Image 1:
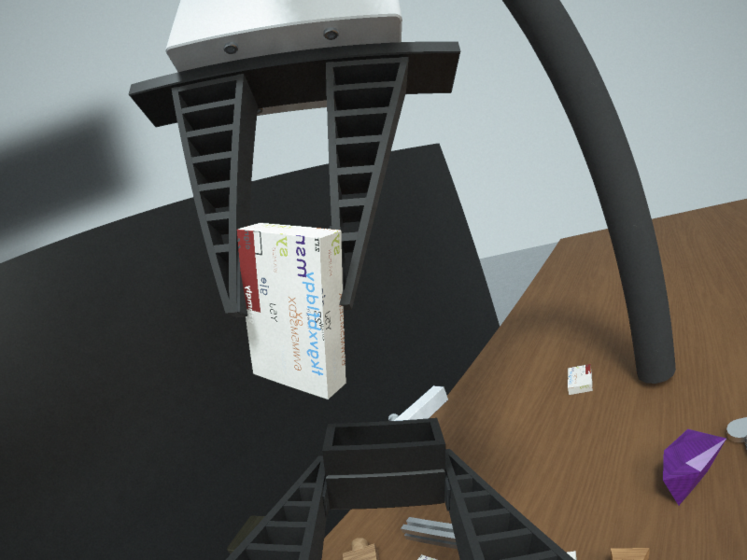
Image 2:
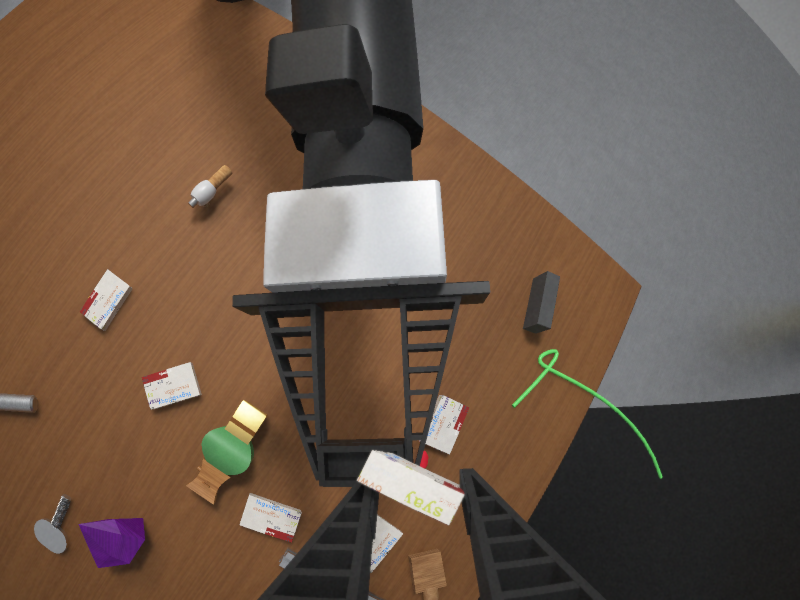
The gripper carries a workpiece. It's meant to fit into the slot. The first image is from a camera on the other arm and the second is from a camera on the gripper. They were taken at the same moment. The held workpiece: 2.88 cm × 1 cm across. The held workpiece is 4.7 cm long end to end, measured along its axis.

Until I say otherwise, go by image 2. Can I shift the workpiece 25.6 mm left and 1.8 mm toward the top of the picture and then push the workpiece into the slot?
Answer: No. Tilt the workpiece's back end 3° right and 10° toward the bottom of the picture, pivoting on its tip. Twist it 28° counterclockwise, as seen from its back end. Then make that move, and slide it straight in.

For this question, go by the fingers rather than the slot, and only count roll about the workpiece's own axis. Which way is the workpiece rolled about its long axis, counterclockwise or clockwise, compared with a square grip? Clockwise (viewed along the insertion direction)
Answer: Clockwise

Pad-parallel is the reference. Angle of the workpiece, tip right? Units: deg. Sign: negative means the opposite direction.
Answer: 4

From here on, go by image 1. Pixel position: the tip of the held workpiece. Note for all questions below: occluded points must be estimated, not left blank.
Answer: [298, 379]

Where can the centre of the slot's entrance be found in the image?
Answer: [383, 434]

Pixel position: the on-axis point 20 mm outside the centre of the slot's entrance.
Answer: [380, 375]

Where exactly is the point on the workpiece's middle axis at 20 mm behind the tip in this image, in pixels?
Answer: [292, 320]

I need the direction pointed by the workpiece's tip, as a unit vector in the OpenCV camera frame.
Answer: [0.00, 0.95, 0.32]

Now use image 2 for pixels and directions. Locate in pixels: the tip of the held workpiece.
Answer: [420, 481]

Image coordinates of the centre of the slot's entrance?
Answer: [360, 466]

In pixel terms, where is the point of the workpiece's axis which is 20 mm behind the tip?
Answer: [417, 483]

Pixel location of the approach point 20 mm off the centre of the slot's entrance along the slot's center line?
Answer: [353, 475]

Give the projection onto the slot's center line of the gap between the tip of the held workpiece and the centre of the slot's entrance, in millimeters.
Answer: 18.9 mm

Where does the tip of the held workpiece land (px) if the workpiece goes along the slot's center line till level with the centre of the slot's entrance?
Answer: [421, 471]

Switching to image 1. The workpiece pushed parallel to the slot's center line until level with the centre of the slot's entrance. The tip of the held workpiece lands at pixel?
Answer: [304, 432]

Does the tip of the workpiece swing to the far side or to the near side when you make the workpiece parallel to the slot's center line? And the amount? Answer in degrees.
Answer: Near side, 11°

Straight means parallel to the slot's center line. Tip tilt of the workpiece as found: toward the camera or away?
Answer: As found, the tip is tilted 11° away from the camera.
